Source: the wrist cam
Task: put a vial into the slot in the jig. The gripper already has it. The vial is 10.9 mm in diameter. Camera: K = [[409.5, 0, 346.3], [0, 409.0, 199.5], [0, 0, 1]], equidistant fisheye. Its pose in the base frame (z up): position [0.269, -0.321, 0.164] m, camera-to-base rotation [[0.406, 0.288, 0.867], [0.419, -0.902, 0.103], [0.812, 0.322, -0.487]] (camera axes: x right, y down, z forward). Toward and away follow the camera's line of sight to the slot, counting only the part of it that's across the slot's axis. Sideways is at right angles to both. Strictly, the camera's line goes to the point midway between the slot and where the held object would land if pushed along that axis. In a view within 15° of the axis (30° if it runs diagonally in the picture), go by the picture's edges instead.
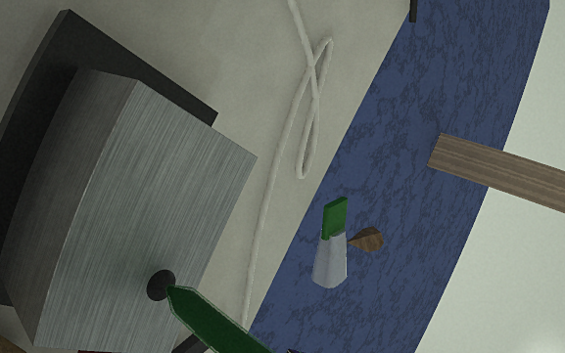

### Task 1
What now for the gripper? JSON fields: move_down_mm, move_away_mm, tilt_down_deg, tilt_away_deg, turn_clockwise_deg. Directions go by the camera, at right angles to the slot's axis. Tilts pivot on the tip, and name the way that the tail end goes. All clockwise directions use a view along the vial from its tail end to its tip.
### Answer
{"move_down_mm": 1.1, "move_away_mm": -1.4, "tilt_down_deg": -2, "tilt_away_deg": 2, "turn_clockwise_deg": 0}
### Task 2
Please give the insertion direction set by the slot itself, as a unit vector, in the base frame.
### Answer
[0.00, 0.00, -1.00]
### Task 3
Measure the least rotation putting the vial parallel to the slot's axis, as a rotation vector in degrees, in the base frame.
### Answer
[-1, 2, 0]
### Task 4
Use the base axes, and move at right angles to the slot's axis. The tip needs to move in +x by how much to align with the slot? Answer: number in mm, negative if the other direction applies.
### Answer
-1.7
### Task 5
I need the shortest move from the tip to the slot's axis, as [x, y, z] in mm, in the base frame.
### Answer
[-1.7, -0.5, 0.0]
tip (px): [168, 287]
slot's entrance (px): [161, 285]
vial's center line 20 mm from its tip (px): [203, 318]
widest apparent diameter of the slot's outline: 35 px
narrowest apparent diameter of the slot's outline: 25 px
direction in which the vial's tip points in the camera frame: [-0.79, -0.33, 0.52]
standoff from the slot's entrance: 1.9 mm
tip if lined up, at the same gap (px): [164, 288]
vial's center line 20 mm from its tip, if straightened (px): [205, 318]
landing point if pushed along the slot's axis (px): [165, 285]
